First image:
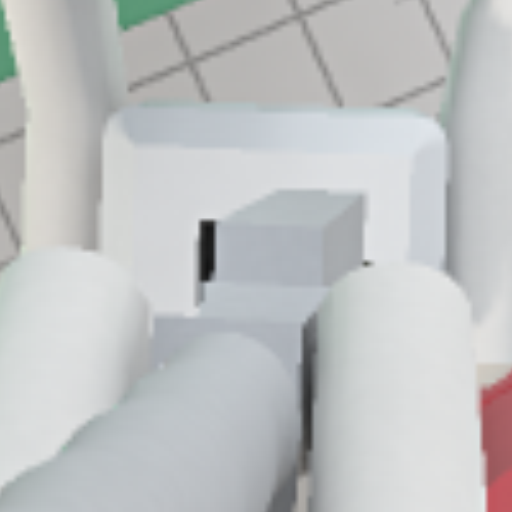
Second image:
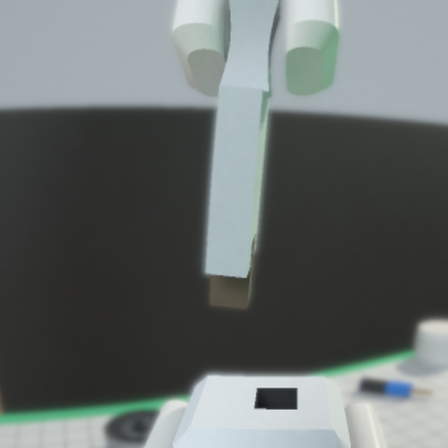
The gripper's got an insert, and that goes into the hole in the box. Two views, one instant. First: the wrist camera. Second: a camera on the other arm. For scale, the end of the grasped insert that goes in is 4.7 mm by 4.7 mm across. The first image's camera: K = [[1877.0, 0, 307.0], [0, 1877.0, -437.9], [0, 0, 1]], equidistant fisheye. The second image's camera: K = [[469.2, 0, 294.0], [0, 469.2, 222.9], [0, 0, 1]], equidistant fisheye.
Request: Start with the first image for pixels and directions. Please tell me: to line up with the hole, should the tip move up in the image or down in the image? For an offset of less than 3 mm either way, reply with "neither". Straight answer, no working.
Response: neither
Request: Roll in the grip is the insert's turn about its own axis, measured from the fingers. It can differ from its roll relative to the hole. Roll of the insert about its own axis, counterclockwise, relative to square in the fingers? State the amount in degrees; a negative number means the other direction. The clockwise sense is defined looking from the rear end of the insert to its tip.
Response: 0
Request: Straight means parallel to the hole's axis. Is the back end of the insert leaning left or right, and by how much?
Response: Left, 6°
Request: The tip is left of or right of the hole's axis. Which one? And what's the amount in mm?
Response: Right, 5.6 mm
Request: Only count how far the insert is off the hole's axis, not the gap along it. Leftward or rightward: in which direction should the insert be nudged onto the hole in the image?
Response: Leftward
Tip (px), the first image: (329, 301)
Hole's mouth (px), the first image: (242, 266)
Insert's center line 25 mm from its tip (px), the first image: (266, 375)
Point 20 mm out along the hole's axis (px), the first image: (221, 310)
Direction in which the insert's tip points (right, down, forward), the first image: [0.12, 0.26, 0.96]
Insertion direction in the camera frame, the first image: [0.02, 0.25, 0.97]
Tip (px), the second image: (230, 301)
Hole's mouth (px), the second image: (276, 398)
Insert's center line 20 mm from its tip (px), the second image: (242, 141)
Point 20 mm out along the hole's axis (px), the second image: (274, 257)
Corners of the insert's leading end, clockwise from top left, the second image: (215, 293), (250, 297), (247, 309), (208, 305)
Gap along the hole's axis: 14.2 mm
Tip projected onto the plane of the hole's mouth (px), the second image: (235, 397)
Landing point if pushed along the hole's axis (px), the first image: (331, 270)
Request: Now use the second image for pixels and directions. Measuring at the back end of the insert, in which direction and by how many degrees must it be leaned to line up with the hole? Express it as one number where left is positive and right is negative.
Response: +6°
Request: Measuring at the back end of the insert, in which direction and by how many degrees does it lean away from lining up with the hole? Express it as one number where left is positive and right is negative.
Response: -6°
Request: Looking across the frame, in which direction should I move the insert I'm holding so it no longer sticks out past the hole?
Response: To the right.
